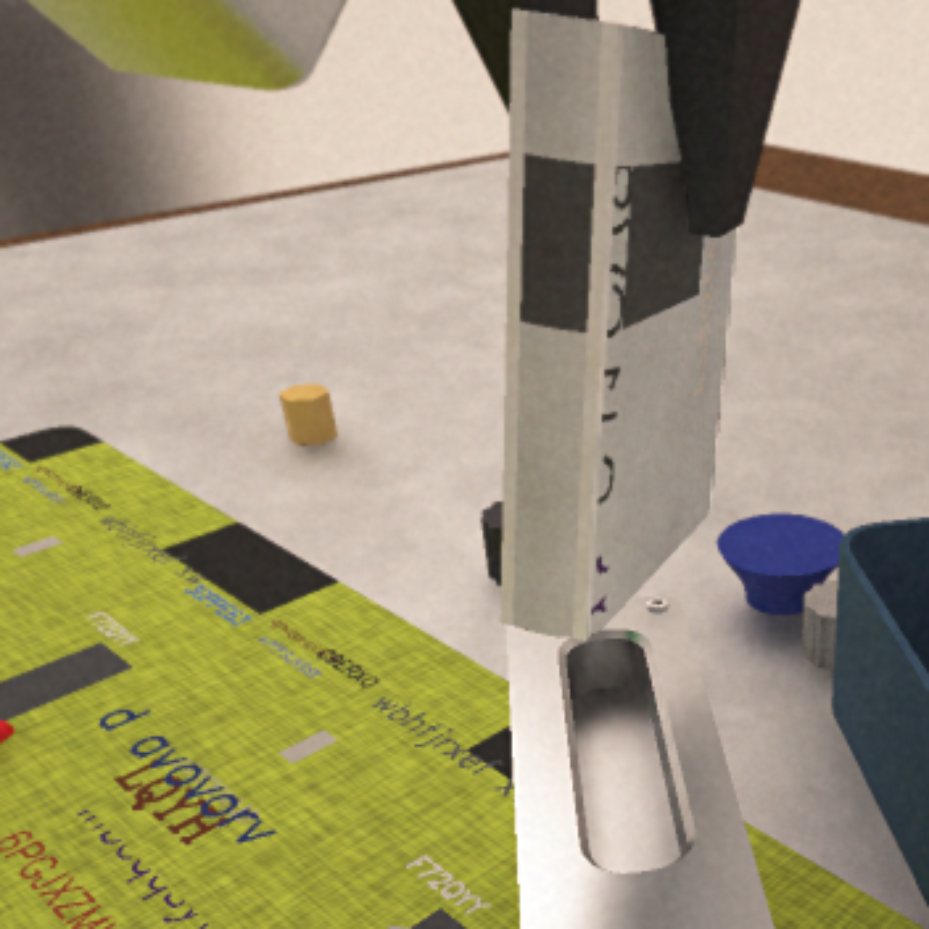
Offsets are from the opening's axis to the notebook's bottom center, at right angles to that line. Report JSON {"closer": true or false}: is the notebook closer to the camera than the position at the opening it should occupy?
{"closer": false}
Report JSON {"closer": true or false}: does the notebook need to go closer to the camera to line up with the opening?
{"closer": true}
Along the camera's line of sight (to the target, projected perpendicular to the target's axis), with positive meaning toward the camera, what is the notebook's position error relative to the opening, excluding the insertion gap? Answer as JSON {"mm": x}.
{"mm": -8}
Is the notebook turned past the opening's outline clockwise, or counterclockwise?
clockwise
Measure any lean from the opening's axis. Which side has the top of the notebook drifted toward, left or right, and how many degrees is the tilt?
Right, 7°
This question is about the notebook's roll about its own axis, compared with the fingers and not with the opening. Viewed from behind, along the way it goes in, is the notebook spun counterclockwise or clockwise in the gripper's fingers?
counterclockwise
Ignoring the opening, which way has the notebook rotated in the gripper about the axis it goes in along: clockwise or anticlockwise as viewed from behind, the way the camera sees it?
anticlockwise
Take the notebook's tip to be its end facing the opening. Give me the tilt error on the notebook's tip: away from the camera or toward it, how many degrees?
Toward the camera, 7°
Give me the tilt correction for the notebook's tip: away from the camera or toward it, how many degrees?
Away from the camera, 7°
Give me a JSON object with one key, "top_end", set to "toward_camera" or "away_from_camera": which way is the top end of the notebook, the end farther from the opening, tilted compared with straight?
{"top_end": "away_from_camera"}
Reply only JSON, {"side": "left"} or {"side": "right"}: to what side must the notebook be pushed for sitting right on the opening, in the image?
{"side": "left"}
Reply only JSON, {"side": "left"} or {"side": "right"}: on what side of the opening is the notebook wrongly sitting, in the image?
{"side": "right"}
